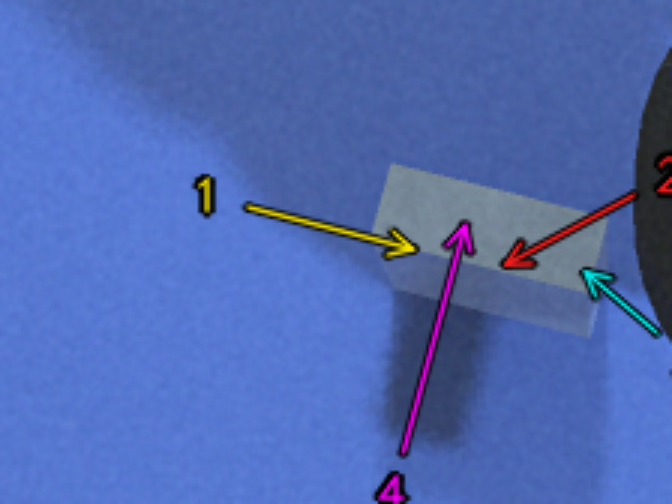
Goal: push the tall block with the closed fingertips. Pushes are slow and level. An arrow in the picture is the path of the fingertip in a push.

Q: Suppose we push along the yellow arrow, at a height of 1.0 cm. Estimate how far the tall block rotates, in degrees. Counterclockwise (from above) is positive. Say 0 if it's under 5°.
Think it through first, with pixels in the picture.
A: The push goes from (247, 207) to (413, 249).
In the picture, it goes mostly right.
The center of mass is at (495, 254). Projected to the push's height, it's at (499, 272).
The push's line passes through the center of mass.
Pushing right, through the center of mass, slides it with almost no turn.
Answer: 0
